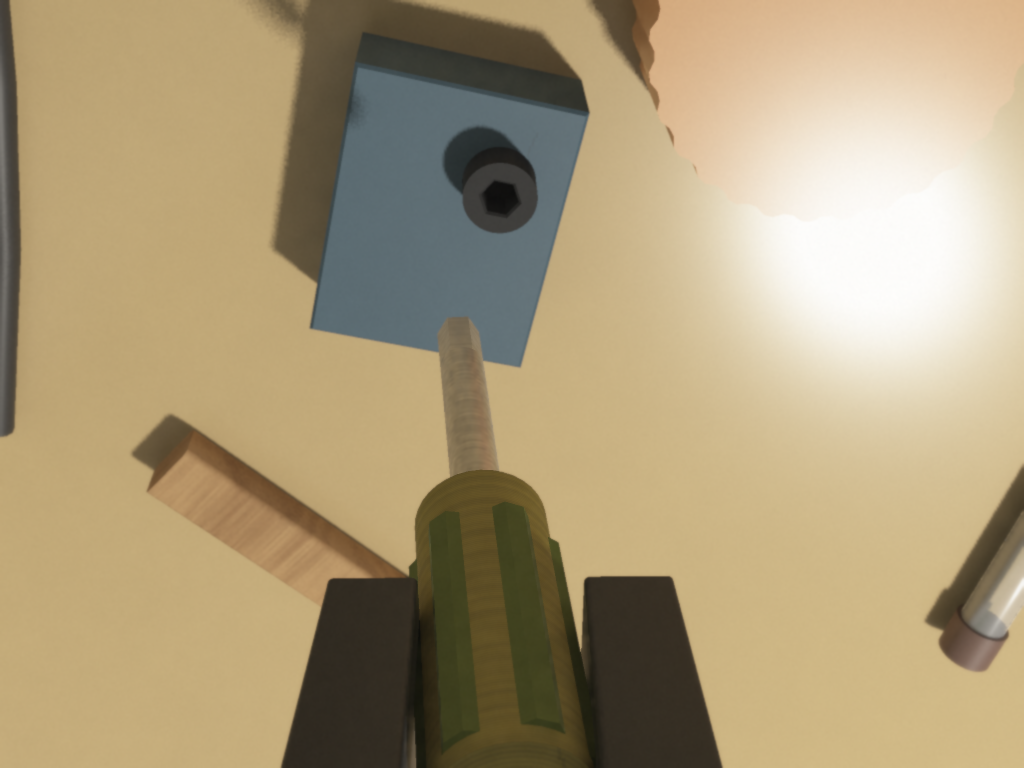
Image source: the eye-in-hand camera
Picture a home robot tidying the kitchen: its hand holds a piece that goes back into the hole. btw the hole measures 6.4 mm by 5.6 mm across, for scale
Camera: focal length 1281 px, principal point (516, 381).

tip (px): (457, 331)
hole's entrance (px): (500, 198)
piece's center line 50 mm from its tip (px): (482, 542)
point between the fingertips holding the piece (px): (501, 634)
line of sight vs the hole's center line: 23 degrees
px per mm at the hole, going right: 6.0
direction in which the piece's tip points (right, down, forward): [-0.10, -0.51, 0.85]
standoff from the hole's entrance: 32.9 mm
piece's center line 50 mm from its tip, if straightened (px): (455, 544)
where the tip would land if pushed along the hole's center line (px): (458, 237)
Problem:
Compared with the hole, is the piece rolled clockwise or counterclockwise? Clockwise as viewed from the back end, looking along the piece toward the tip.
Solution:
counterclockwise
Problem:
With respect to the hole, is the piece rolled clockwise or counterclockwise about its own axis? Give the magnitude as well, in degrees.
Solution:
counterclockwise, 13 degrees
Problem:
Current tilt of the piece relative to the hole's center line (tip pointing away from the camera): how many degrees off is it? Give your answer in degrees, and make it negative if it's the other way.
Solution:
0
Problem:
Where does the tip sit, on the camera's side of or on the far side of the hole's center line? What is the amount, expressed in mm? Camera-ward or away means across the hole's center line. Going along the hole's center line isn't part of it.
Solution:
far side, 6.9 mm
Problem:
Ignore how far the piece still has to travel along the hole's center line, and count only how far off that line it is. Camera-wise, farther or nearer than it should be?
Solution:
Farther
